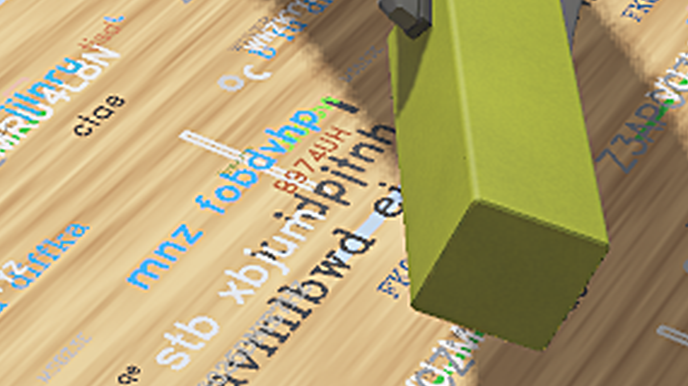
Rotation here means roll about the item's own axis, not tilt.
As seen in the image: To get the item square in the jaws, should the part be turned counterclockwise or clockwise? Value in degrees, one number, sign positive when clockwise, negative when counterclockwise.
19

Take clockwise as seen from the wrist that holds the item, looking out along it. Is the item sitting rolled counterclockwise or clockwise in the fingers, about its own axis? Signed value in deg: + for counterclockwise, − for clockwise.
-19
